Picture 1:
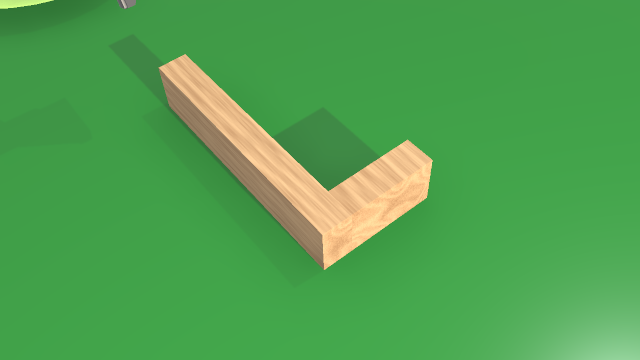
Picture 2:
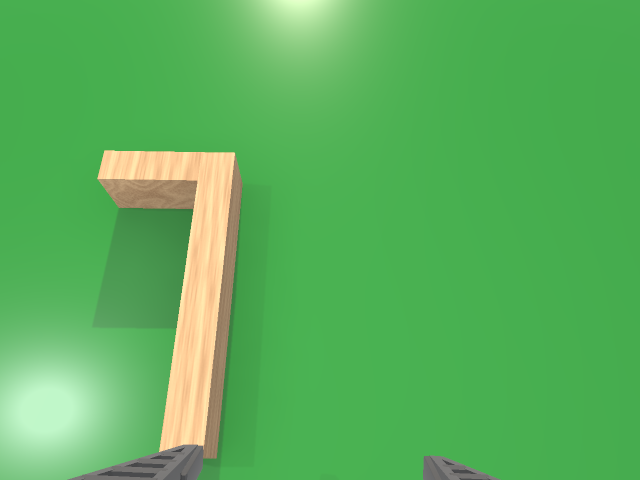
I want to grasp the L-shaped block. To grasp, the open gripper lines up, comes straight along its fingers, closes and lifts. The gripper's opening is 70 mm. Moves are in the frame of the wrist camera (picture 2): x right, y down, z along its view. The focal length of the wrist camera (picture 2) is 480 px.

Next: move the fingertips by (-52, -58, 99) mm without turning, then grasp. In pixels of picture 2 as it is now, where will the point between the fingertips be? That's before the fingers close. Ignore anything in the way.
(215, 263)

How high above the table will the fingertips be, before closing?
11 mm

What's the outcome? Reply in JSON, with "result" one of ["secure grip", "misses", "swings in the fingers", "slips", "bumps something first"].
{"result": "secure grip"}

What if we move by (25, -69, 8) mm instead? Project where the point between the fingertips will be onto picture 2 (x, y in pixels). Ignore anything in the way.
(388, 244)

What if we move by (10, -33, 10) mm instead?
(342, 350)
